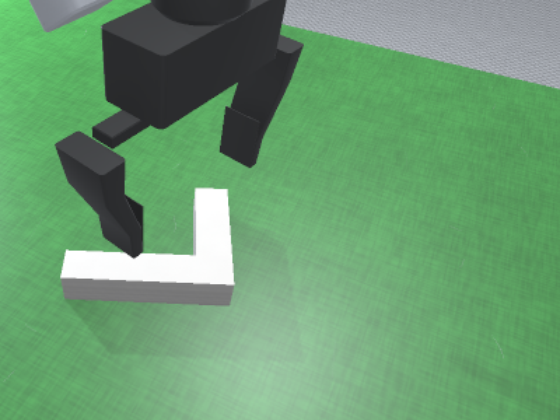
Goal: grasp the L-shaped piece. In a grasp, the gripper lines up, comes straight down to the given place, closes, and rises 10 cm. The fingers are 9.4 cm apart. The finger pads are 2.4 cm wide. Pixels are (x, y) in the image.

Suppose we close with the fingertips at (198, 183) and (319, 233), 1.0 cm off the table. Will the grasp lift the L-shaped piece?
No.
